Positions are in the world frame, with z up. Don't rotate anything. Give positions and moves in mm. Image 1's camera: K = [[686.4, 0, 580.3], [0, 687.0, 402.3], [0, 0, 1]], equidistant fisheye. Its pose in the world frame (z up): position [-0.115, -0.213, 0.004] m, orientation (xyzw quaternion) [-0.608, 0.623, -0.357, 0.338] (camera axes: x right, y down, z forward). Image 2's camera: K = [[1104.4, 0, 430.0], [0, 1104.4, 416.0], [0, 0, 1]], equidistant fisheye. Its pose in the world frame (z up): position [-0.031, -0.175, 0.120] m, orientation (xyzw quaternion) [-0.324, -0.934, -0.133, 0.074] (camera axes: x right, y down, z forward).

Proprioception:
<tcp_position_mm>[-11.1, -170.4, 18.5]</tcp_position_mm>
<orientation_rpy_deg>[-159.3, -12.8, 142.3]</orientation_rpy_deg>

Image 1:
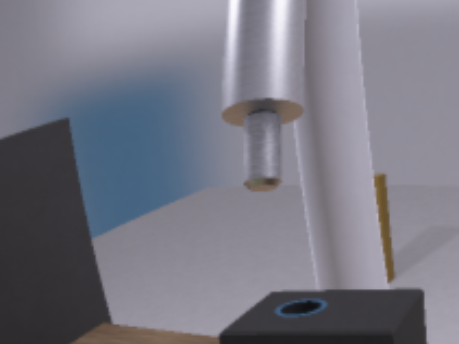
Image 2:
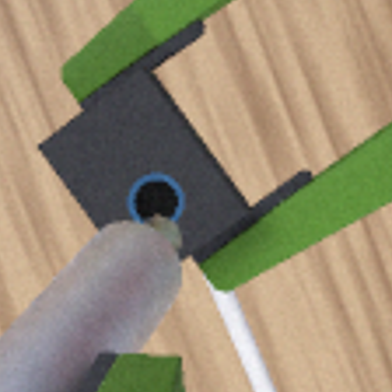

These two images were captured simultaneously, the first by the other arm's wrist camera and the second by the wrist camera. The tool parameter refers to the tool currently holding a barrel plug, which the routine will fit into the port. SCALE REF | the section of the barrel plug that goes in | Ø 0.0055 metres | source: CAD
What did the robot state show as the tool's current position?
[-11.1, -170.4, 18.5]
